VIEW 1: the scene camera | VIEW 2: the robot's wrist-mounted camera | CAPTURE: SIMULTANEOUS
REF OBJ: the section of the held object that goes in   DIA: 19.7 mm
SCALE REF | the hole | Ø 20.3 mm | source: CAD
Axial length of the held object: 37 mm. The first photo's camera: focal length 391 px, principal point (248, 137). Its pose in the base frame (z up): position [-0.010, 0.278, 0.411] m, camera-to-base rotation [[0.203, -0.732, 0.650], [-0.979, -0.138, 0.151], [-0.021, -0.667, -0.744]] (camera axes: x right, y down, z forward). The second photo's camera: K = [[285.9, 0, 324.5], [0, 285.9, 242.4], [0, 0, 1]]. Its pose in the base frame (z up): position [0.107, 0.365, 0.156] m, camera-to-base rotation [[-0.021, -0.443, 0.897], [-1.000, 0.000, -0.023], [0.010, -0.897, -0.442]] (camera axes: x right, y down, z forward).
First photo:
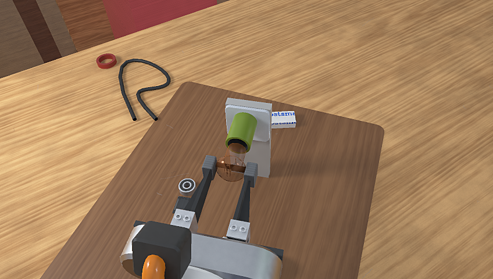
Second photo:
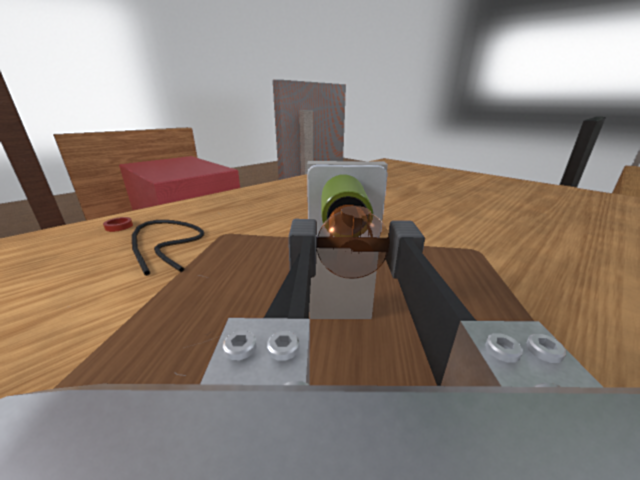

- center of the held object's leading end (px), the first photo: (237, 149)
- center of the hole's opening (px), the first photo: (237, 145)
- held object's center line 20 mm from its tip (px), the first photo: (232, 163)
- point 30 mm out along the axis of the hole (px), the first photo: (230, 168)
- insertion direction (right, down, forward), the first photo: [0.22, -0.73, 0.65]
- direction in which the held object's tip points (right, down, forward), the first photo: [0.22, -0.72, 0.66]
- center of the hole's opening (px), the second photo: (347, 216)
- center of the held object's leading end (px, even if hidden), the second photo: (347, 222)
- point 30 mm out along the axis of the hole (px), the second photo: (353, 241)
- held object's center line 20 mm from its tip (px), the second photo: (351, 238)
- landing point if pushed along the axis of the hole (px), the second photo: (347, 220)
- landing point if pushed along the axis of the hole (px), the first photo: (237, 147)

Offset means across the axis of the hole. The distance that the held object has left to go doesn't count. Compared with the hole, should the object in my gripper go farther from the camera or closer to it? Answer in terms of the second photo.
It should go closer to the camera.

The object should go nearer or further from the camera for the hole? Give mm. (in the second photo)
Nearer, 2.5 mm.
